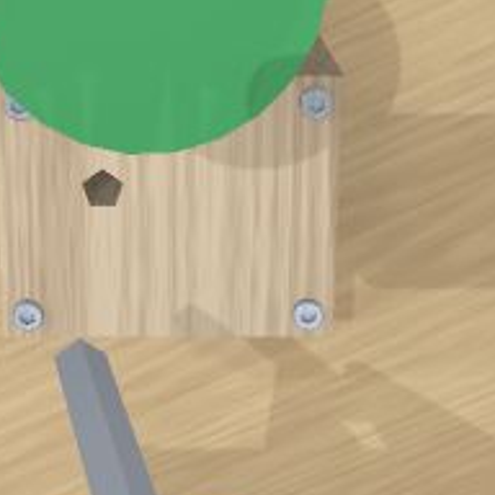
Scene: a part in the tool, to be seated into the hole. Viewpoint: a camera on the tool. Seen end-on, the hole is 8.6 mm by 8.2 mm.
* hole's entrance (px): (102, 189)
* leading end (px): (79, 362)
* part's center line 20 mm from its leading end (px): (99, 425)
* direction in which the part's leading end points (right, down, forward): [-0.18, -0.32, 0.93]
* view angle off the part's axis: 27°
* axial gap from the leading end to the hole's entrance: 79.7 mm
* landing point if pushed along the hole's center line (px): (99, 192)
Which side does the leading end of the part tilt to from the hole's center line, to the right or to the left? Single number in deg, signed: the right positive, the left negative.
-10
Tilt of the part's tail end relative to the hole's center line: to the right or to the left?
right
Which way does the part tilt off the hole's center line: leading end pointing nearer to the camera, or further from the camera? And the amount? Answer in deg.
further, 1°
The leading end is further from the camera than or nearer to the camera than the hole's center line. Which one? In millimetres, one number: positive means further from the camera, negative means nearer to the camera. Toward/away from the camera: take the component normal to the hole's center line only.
0.8
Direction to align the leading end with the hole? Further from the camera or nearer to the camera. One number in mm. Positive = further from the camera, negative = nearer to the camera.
-0.8
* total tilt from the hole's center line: 11°
